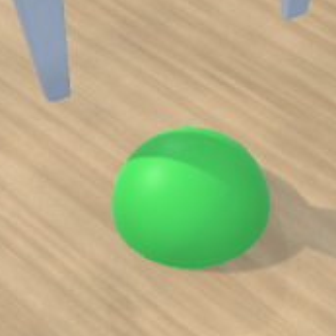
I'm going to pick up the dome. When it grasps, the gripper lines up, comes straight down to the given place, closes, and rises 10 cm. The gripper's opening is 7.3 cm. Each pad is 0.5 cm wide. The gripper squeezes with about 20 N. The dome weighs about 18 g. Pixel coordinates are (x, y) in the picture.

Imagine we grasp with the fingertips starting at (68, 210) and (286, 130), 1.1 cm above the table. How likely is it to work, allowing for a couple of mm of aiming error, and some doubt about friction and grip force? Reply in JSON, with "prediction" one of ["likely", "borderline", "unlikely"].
{"prediction": "borderline"}
